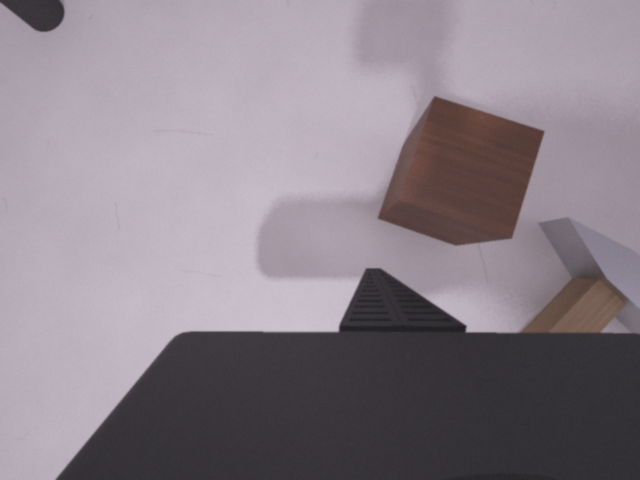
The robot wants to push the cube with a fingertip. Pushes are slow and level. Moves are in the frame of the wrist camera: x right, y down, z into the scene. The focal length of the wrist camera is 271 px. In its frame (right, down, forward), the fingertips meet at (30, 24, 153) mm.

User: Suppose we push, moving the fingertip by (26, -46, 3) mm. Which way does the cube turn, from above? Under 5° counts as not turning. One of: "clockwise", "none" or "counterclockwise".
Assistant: clockwise

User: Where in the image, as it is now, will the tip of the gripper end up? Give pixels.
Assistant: (415, 201)

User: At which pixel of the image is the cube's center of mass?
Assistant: (446, 182)
